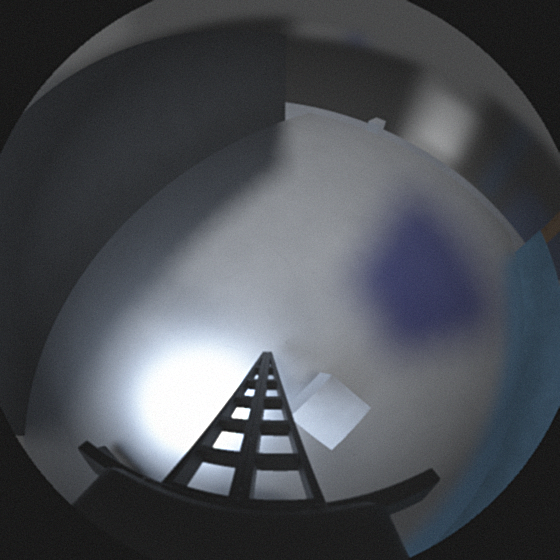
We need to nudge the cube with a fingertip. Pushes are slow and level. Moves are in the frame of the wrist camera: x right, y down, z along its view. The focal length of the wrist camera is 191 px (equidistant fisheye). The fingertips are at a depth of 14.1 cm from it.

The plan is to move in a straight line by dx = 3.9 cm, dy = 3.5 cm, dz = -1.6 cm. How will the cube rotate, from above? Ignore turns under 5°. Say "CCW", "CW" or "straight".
straight

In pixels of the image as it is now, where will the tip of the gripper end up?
[317, 400]
